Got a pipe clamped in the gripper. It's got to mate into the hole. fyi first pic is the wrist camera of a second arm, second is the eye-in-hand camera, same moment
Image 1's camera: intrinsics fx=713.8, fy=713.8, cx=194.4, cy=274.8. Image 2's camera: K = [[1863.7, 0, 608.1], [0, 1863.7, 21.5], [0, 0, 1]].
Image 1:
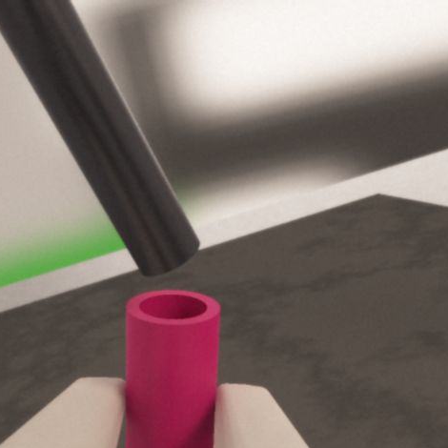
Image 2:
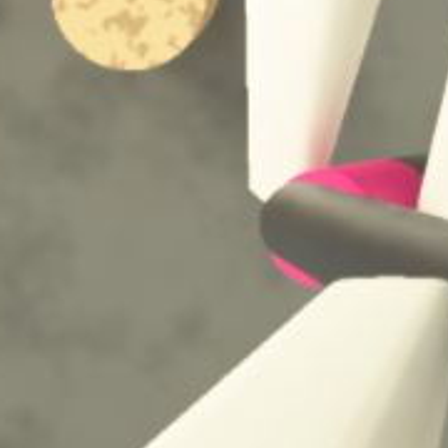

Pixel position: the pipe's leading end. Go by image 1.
(170, 256)
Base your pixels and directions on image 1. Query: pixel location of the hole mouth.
(173, 306)
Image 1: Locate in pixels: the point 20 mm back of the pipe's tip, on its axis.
(95, 122)
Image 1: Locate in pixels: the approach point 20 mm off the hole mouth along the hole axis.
(176, 161)
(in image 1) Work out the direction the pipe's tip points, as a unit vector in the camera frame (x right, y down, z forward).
[0.44, 0.80, 0.40]
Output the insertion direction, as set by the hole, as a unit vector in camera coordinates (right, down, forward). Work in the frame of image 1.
[-0.03, 0.95, 0.32]
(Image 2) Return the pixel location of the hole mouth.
(319, 228)
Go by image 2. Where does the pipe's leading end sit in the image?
(301, 222)
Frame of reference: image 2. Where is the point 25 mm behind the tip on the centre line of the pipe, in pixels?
(337, 238)
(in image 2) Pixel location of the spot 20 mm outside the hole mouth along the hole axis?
(248, 245)
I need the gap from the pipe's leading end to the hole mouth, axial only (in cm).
0.76
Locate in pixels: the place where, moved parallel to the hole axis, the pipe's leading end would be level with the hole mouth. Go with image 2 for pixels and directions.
(326, 216)
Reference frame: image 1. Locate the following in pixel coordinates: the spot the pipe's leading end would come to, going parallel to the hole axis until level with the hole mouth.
(169, 310)
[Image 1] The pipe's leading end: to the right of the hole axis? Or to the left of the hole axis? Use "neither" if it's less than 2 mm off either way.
neither
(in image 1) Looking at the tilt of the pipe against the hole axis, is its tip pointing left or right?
right
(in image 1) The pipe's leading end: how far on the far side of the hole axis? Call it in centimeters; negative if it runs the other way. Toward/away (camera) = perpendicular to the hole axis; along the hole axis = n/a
-0.14
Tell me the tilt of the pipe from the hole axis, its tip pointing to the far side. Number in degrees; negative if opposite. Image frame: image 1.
+7
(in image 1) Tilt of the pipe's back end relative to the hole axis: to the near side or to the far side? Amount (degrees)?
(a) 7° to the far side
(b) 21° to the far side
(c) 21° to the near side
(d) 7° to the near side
d
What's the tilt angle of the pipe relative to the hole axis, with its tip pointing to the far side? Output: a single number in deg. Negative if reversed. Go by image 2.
+29
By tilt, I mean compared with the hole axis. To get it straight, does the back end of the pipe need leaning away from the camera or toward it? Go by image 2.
Away from the camera
